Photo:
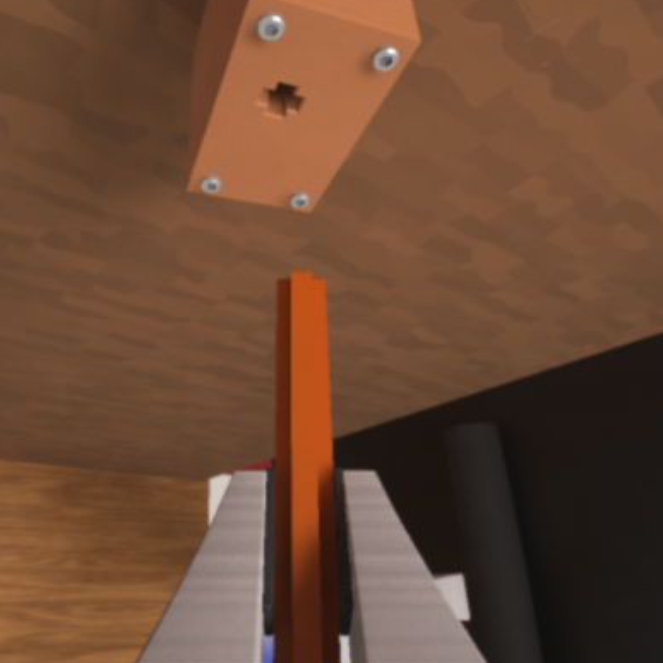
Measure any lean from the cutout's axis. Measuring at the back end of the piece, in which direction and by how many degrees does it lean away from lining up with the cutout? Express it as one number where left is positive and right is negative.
+2°
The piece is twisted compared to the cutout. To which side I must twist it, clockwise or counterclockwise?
Clockwise
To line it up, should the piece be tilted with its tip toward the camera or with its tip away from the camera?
Tilt it 3° with its tip toward the camera.
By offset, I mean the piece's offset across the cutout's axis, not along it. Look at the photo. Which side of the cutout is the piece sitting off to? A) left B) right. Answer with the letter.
B
